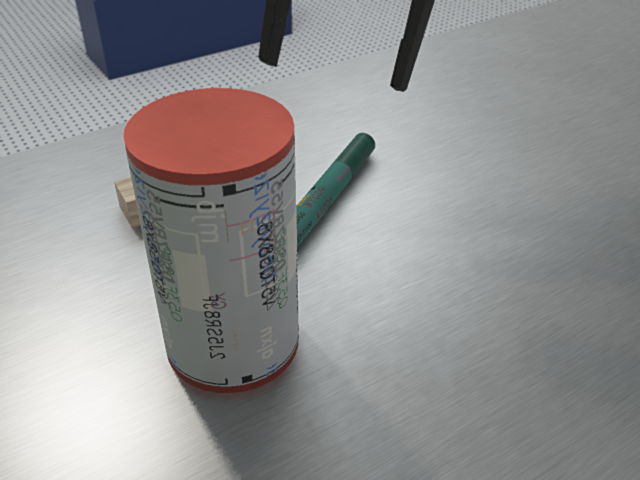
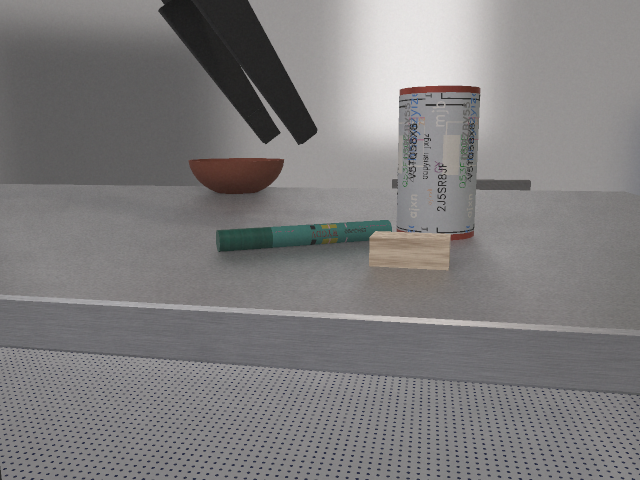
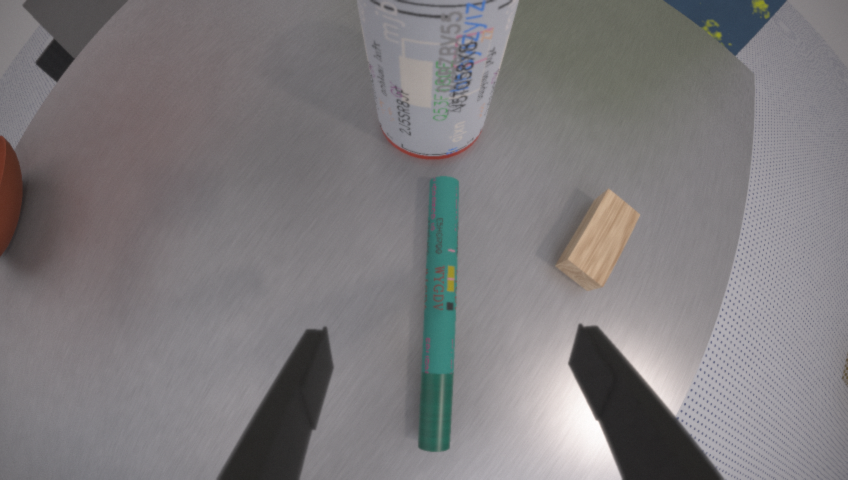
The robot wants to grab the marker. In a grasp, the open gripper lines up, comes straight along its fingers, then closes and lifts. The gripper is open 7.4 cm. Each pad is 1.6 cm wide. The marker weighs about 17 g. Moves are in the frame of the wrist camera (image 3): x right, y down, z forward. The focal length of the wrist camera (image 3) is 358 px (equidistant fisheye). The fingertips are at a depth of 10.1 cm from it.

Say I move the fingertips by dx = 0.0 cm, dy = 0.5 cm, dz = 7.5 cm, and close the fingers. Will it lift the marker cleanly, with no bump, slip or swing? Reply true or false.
true

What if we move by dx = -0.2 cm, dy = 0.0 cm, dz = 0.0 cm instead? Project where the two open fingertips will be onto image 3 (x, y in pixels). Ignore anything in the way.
[323, 347] and [566, 344]
